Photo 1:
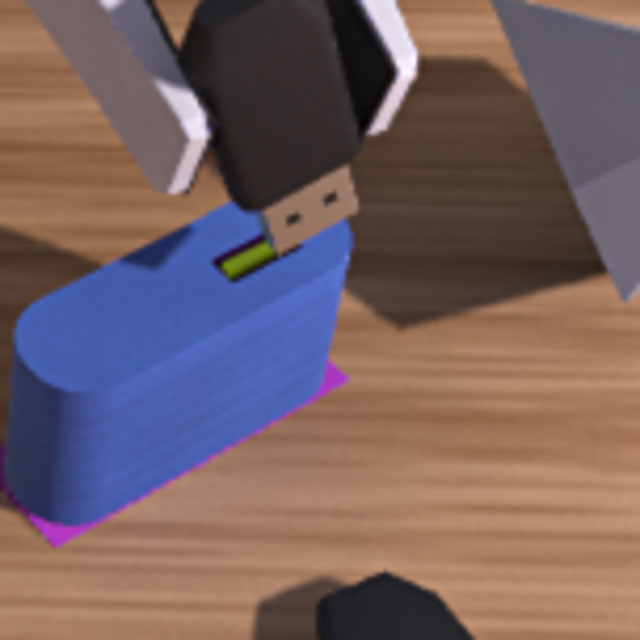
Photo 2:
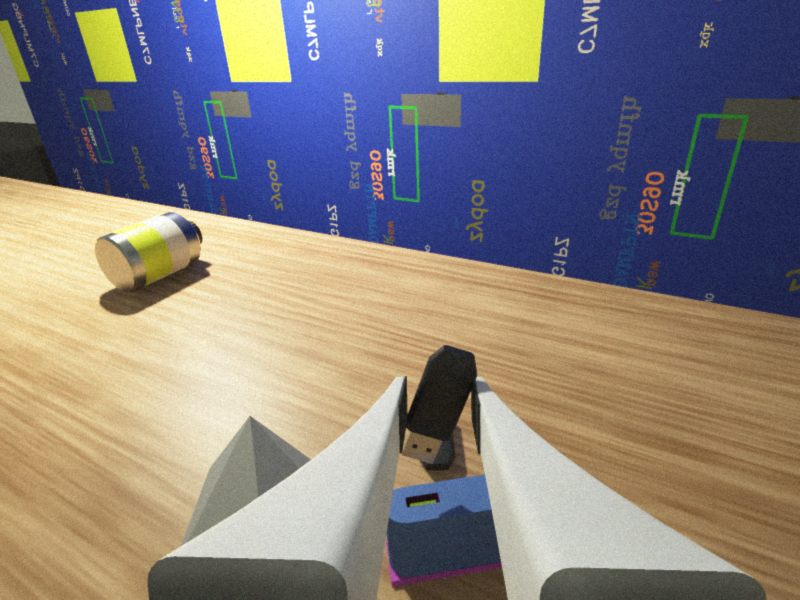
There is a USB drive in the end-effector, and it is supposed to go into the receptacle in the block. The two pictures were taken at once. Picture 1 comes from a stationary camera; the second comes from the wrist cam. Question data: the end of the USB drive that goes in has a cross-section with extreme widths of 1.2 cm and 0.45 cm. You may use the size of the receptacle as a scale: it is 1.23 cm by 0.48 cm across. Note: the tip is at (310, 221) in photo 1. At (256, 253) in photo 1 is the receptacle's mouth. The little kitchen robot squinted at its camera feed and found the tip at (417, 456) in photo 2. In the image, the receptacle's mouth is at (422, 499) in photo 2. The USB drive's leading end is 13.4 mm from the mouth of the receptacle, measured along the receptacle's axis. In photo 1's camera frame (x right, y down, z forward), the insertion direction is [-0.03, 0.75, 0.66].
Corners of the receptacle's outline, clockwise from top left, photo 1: (209, 261), (280, 224), (303, 246), (232, 284)
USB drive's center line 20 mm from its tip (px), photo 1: (282, 130)
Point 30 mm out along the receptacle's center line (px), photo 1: (285, 87)
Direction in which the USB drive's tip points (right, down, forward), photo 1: [0.28, 0.61, 0.75]
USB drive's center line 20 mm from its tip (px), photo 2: (434, 413)
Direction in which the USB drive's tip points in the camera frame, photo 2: [-0.29, 0.88, 0.37]
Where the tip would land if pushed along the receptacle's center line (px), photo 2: (418, 483)
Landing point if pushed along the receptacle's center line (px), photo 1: (296, 292)

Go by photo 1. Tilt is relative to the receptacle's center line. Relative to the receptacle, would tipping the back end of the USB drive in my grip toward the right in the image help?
Yes

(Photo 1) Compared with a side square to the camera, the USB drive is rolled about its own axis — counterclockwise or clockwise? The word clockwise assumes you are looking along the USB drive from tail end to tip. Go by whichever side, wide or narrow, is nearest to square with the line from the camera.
Counterclockwise

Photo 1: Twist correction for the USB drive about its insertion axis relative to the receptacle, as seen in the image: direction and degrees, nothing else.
counterclockwise 12.0°

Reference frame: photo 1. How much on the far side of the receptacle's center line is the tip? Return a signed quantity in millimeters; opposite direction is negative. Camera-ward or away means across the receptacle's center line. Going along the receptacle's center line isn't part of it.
-5.5

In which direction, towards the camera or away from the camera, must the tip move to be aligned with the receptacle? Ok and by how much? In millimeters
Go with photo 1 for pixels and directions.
5.5 mm away

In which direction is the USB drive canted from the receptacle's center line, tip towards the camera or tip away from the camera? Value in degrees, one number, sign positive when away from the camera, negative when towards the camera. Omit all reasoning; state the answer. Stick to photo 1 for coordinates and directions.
13.5

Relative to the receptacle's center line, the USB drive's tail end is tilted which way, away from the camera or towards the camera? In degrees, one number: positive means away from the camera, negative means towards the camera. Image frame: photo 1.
-13.5
